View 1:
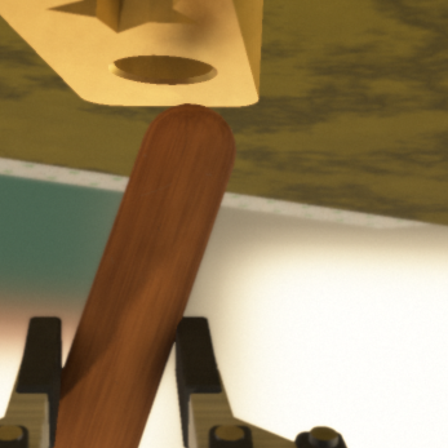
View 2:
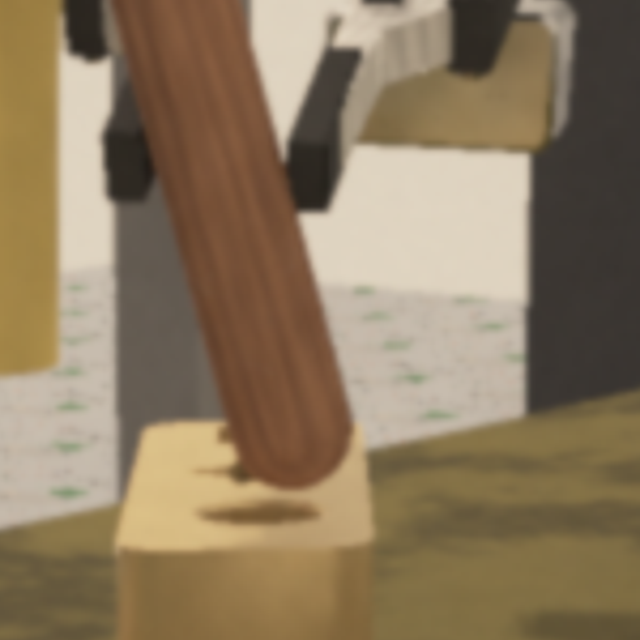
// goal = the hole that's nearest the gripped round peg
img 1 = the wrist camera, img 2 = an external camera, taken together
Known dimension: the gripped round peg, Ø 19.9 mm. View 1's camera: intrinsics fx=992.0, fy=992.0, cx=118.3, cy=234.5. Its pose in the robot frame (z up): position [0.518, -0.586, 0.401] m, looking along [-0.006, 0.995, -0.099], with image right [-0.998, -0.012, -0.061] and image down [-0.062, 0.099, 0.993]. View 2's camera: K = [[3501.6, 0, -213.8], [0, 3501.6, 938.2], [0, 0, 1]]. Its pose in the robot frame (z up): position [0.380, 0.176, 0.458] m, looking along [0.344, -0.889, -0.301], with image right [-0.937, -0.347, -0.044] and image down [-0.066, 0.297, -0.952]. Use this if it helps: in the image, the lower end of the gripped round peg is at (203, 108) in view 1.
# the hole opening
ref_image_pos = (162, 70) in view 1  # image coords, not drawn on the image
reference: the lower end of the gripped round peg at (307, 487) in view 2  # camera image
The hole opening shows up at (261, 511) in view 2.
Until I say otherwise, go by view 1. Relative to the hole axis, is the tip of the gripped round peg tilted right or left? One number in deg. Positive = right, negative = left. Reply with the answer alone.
16

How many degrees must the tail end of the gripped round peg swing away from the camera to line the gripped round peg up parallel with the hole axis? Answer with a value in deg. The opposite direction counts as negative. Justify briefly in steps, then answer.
If it were straight, the gripped round peg would be seen about 77° from end-on
It's seen about 76° from end-on
Its tail end leans 77 - 76 = 1° towards the camera, so its tip points away from the camera
Final answer: 1

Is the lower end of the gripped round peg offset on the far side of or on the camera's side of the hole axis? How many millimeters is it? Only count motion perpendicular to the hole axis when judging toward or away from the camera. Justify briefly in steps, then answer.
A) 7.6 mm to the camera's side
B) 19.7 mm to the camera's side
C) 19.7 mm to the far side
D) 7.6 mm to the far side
View 1: tip at (203, 108), hole at (162, 70)
View 2: tip at (307, 487), hole at (261, 511)
Let g be the gap along the axis, d the offset away from view 1's camera, and s the offset to the right in view 1
s ≈ 8.8 mm
In view 1 it looks 7.3 mm out along the axis: 0.96 g + 0.26 d - 0.01 s = 7.3
In view 2 it looks 3.8 mm out along the axis: 0.98 g - 0.19 d - 0.03 s = 3.8
Solving: g = 5.6 mm, d = 7.6 mm
Final answer: D

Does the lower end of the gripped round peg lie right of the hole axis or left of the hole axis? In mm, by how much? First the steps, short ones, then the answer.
Tip at (203, 108), hole at (162, 70)
Gap along the axis ≈ 5.5 mm
Pushed straight in, it lands at (204, 82)
Its miss has a component of 42.5 px right
Scale that way ≈ 4.84 px/mm
Offset = 42.5 / 4.84 = 8.8 mm
Final answer: Right, 8.8 mm
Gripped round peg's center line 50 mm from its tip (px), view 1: (125, 334)
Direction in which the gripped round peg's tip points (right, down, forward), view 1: [0.33, -0.94, 0.11]
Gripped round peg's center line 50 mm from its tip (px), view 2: (225, 186)
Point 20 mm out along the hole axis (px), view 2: (261, 391)
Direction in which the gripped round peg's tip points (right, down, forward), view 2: [0.29, 0.94, 0.19]
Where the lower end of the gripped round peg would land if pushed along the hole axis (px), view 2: (307, 521)

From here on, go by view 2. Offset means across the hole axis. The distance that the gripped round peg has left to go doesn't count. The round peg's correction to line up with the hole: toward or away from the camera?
Away

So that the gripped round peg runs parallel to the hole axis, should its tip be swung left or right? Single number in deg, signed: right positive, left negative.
-15

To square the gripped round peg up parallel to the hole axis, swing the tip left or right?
Left
